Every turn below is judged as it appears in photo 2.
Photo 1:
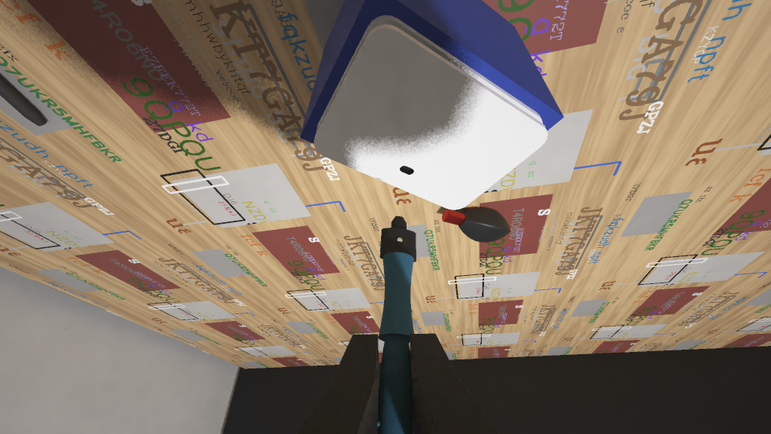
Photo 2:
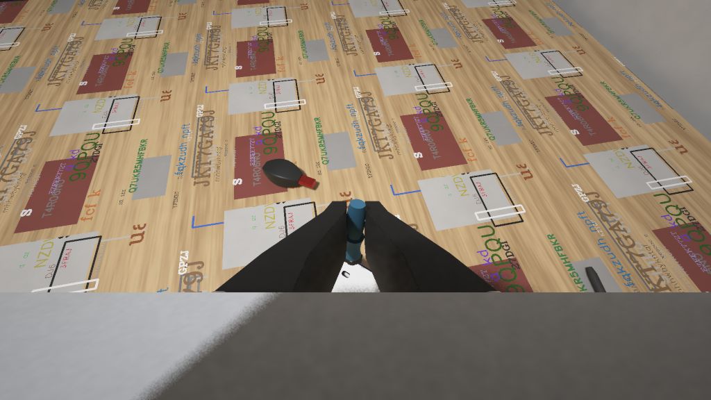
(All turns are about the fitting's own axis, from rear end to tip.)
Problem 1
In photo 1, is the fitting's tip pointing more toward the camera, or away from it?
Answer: away
